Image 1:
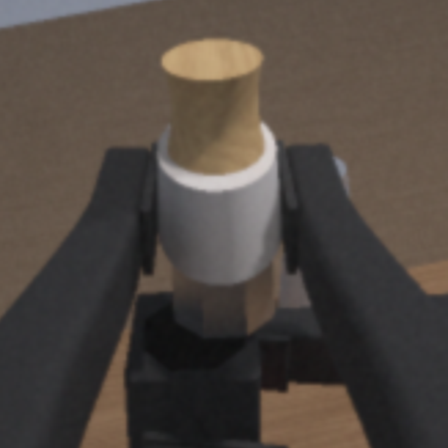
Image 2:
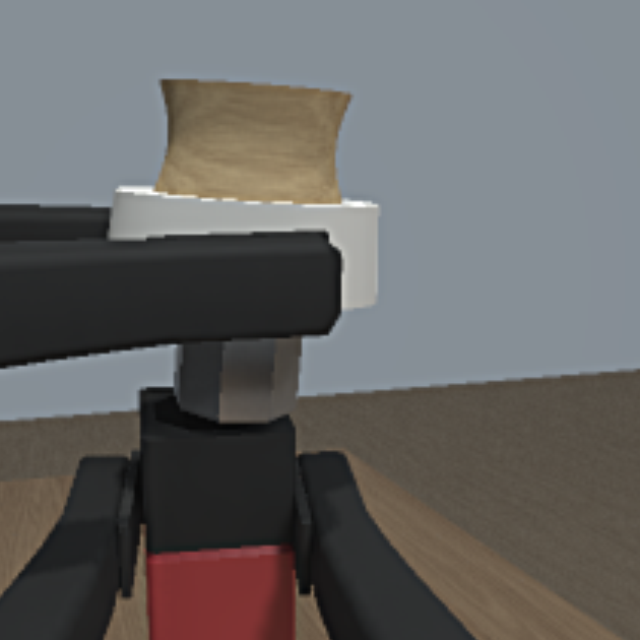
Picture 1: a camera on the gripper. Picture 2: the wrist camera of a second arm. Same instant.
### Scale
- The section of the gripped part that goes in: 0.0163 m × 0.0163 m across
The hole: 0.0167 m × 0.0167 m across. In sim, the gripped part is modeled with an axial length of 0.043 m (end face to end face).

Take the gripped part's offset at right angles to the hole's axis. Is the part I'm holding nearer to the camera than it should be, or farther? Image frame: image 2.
It's nearer than it should be.
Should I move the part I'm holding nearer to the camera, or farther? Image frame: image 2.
I should move it farther.
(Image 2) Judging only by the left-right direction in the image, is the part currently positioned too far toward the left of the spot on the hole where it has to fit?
No
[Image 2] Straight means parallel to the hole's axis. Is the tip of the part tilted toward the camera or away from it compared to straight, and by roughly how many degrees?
Toward the camera, 2.1°
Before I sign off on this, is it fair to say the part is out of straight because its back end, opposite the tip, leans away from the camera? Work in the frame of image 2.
Yes
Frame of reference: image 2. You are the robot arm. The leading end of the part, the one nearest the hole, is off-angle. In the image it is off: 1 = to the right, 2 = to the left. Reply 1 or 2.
2
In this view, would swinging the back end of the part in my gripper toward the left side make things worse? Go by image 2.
No
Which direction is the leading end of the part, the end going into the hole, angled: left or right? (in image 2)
left
